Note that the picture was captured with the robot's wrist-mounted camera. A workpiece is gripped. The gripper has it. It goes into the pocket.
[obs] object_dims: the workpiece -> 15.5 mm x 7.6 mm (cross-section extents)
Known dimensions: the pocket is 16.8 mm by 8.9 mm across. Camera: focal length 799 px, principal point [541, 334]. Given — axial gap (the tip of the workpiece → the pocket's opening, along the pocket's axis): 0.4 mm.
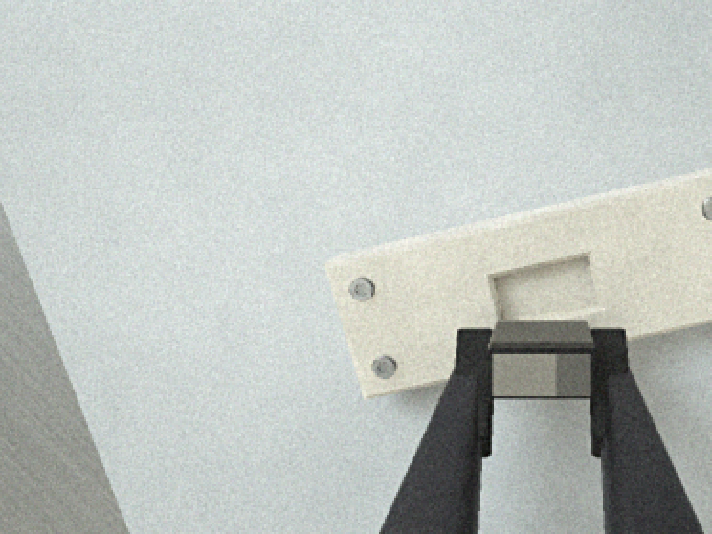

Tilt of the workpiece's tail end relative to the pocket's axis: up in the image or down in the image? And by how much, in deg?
Up, 3°

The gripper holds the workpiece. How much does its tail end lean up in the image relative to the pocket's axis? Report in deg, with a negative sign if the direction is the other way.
+3

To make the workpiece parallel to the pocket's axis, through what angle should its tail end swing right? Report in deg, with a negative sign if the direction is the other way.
+1

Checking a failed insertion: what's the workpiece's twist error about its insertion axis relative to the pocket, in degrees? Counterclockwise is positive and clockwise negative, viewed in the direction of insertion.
-13°

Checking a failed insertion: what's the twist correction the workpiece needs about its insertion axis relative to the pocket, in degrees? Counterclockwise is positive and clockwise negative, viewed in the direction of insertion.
13°

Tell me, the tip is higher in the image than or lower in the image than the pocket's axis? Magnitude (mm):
Lower, 8.4 mm

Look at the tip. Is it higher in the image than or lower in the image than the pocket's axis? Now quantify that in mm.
Lower, 8.4 mm

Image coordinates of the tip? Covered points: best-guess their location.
[541, 340]

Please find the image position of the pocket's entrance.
[545, 292]

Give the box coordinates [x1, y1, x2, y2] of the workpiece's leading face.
[500, 323, 582, 358]

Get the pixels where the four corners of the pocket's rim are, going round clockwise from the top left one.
[492, 278], [588, 256], [598, 306], [504, 328]

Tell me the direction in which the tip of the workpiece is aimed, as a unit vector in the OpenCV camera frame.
[0.00, -0.19, 0.98]

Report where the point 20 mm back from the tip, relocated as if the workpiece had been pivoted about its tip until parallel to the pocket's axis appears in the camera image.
[543, 373]

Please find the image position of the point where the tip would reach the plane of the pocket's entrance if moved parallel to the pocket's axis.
[541, 340]
